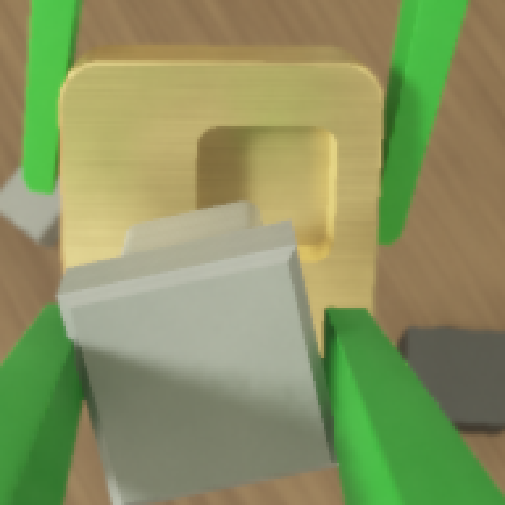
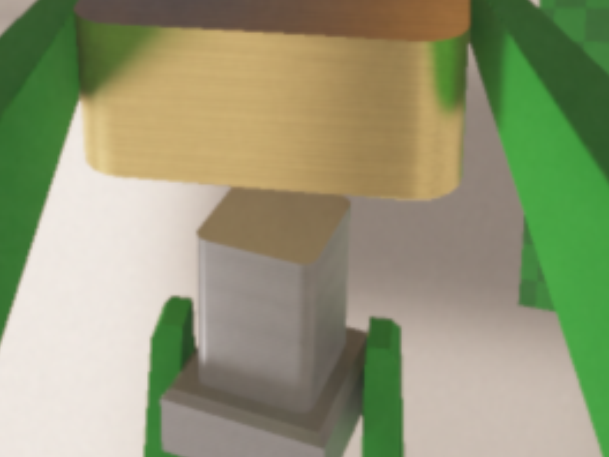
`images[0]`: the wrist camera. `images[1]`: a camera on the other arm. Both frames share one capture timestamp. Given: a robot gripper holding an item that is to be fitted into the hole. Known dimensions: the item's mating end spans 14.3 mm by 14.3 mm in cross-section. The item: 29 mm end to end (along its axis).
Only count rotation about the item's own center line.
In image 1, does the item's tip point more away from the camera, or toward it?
Away
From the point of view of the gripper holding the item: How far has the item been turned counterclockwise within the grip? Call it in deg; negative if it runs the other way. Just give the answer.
+13
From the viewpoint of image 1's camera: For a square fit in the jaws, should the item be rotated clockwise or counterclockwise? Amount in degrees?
Clockwise, 13°
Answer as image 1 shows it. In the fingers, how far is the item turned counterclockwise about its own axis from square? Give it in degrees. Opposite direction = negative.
+13
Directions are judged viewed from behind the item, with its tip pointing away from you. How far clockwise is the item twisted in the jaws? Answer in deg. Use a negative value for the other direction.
-13
